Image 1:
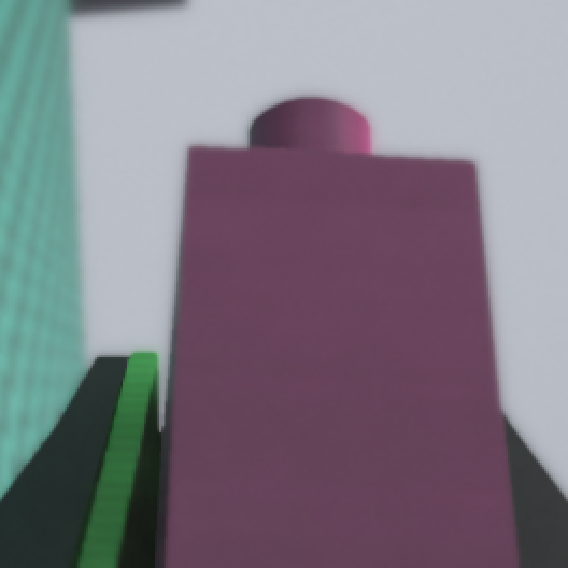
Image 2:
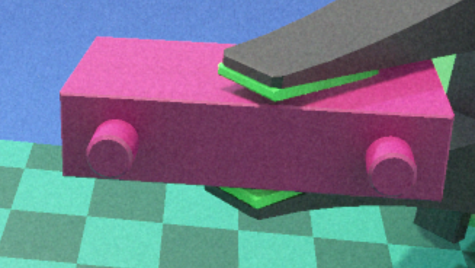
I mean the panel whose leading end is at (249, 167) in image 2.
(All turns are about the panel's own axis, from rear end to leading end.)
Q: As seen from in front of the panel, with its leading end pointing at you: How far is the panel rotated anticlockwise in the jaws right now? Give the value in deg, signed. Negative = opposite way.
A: 5.8
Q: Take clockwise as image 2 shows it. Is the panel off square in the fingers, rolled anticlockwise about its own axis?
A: yes
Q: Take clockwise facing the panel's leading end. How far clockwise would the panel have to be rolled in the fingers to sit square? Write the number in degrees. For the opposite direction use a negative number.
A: 5.8
